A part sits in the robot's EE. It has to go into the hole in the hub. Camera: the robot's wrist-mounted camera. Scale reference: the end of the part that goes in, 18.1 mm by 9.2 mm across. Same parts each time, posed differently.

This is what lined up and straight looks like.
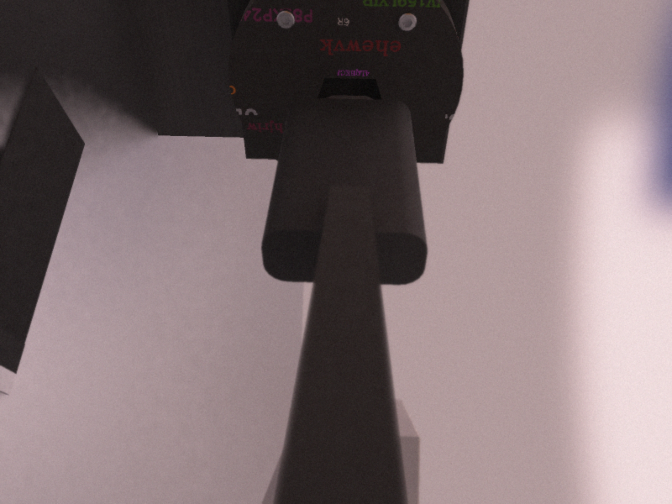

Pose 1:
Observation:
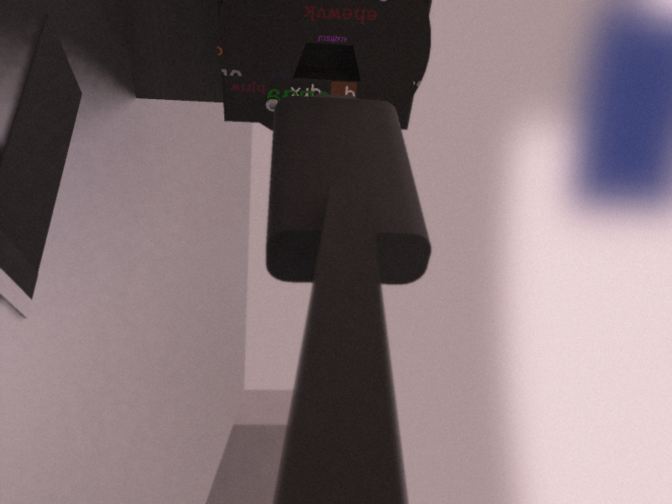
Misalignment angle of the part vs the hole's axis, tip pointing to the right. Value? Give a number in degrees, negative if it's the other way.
0

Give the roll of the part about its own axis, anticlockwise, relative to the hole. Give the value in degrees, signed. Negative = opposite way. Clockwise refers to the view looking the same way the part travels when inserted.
0

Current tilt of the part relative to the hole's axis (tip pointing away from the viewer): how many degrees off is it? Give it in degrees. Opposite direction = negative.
0

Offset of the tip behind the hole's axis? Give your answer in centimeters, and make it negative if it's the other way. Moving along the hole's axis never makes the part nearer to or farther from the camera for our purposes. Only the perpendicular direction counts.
0.04
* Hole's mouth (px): (328, 62)

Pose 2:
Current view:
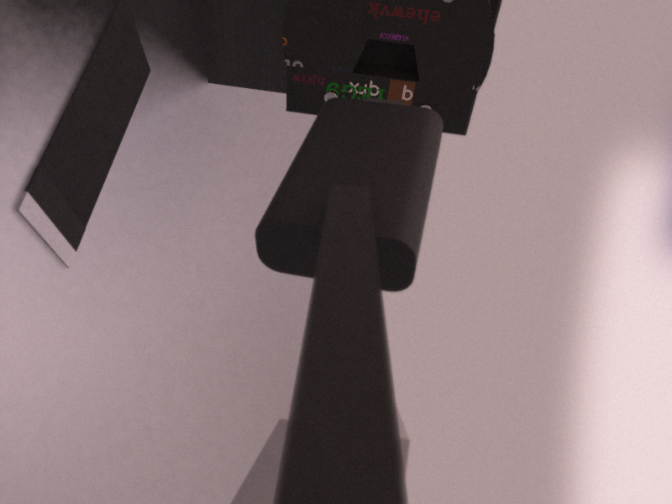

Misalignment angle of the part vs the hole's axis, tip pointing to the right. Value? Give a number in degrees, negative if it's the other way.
6

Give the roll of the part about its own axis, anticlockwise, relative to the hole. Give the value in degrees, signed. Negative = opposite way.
4

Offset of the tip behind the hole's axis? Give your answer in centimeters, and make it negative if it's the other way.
0.13
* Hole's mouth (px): (388, 60)

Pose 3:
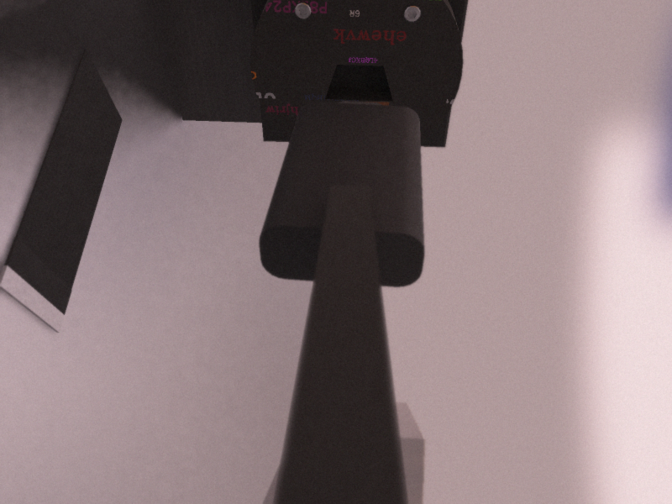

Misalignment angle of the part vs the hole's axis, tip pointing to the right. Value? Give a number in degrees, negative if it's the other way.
2

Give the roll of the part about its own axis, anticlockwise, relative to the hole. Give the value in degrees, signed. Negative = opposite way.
0

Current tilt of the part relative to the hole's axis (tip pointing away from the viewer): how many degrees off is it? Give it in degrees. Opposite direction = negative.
1

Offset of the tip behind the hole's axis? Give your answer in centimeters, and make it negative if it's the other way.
-0.23
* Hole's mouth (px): (359, 83)

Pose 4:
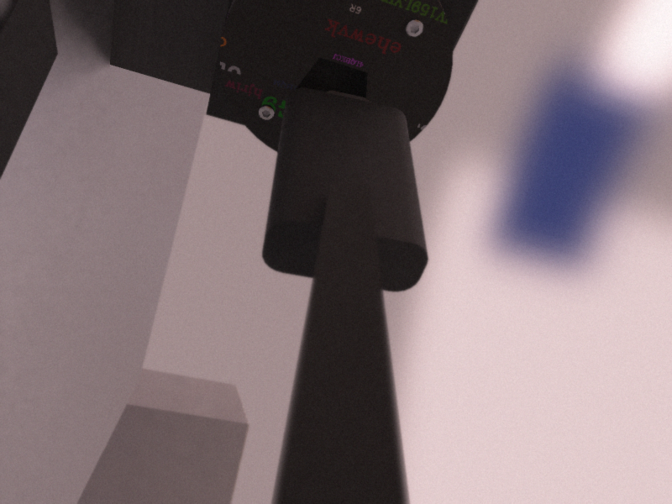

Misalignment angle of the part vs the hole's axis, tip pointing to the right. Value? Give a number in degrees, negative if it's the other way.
1

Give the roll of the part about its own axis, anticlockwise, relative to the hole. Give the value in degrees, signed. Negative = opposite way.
5

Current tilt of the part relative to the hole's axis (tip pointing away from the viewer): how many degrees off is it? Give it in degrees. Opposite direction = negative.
0

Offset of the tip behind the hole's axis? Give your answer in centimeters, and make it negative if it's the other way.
0.15
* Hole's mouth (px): (337, 83)

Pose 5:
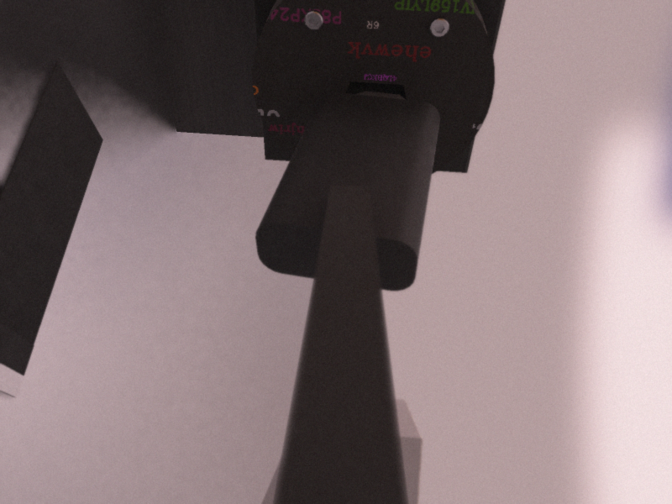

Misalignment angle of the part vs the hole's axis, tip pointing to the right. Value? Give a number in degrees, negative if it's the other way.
8

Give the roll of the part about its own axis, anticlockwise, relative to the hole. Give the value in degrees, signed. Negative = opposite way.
1

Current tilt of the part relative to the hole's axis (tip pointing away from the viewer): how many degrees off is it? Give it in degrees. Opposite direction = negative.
-1

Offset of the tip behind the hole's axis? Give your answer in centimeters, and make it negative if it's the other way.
-0.01
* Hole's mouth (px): (375, 102)

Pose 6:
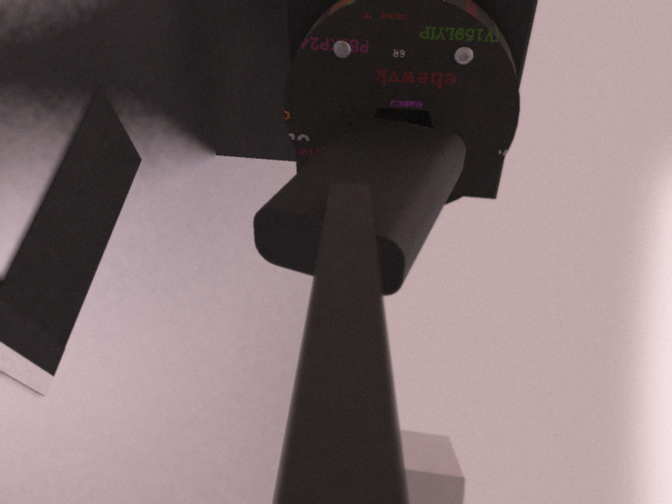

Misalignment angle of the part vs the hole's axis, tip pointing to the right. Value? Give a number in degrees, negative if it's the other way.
14

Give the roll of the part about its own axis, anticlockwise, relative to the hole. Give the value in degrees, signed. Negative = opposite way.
-1

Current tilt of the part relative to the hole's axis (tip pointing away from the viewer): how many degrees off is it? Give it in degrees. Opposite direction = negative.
4

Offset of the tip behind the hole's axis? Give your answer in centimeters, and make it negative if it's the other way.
0.06
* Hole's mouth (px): (401, 128)

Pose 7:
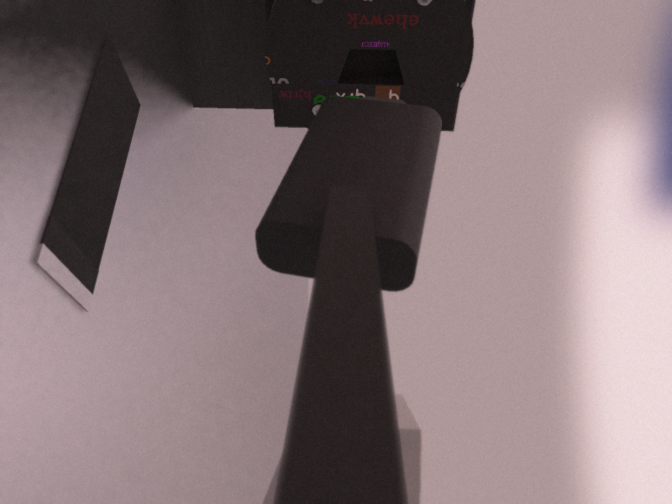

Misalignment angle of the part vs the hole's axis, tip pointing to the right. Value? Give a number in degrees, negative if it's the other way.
11

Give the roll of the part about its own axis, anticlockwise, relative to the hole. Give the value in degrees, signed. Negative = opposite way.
0

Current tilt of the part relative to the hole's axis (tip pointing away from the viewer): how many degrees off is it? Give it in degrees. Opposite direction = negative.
1

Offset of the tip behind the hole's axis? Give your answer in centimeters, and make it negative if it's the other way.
-0.16
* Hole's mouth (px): (371, 67)
